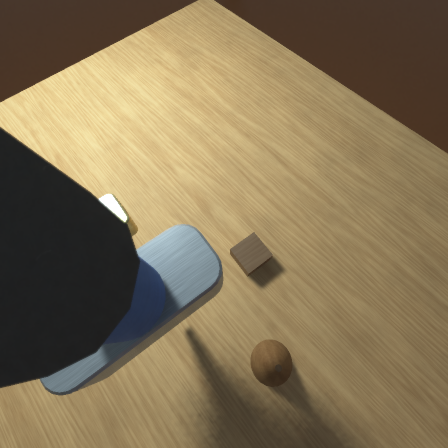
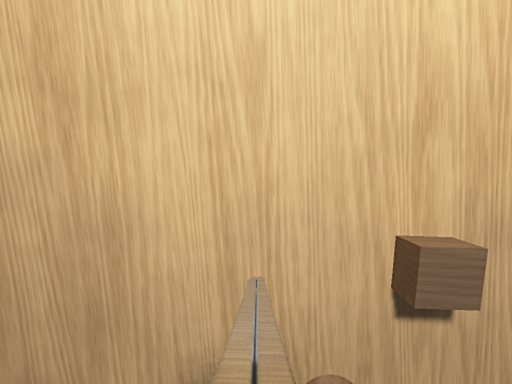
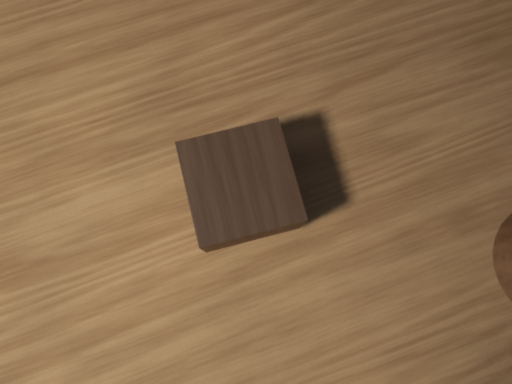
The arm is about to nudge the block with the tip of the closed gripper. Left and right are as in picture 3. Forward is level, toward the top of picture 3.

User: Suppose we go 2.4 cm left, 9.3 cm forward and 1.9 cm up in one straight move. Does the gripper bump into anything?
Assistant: No.
